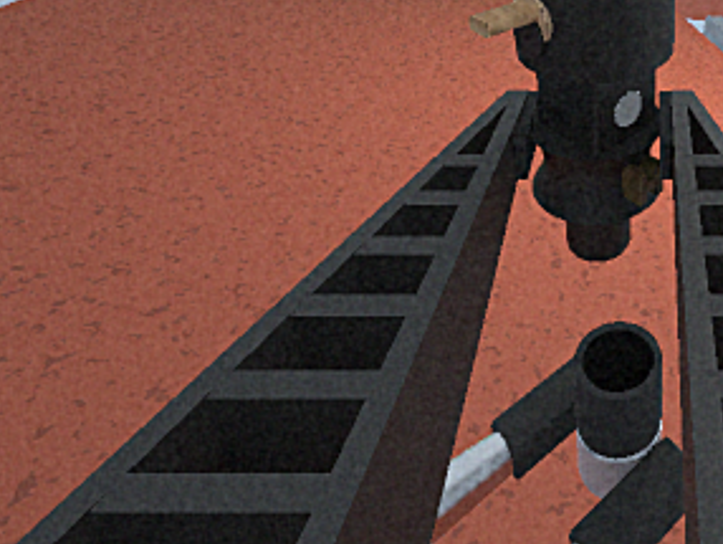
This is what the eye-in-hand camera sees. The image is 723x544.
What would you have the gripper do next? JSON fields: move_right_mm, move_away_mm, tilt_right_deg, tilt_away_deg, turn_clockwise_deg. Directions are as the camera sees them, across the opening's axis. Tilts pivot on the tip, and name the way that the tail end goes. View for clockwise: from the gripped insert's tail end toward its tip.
{"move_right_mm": 3.1, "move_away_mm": -5.2, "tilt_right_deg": -1, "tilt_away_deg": 0, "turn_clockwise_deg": 0}
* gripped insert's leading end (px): (598, 239)
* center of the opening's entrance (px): (617, 358)
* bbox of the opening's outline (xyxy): [582, 328, 653, 391]
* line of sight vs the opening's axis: 42°
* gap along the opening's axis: 22.7 mm
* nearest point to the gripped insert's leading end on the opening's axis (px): (616, 259)
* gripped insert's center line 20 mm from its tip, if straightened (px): (596, 146)
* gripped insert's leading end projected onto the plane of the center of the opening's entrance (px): (601, 336)
